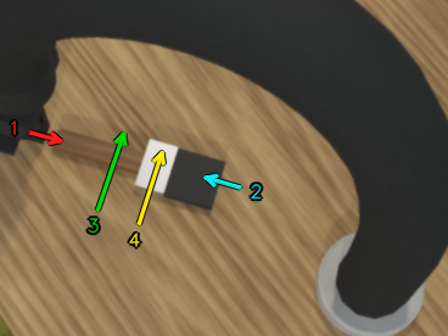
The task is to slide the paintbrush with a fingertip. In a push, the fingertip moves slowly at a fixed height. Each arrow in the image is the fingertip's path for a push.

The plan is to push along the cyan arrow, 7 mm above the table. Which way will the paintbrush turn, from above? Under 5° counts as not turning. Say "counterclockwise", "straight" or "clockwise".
straight
